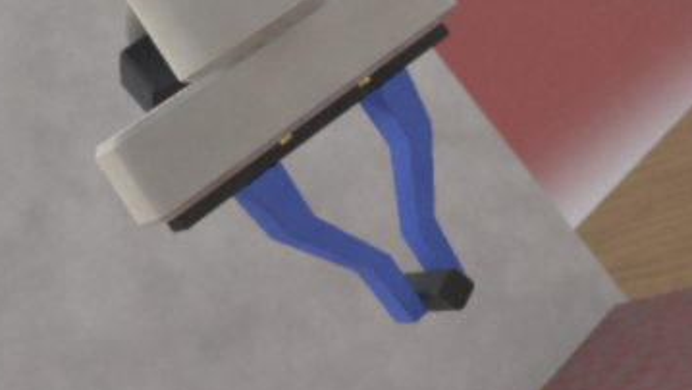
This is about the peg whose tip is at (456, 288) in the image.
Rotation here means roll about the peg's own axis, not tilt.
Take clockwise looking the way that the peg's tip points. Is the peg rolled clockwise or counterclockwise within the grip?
Clockwise
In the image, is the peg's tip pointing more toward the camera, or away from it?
Toward
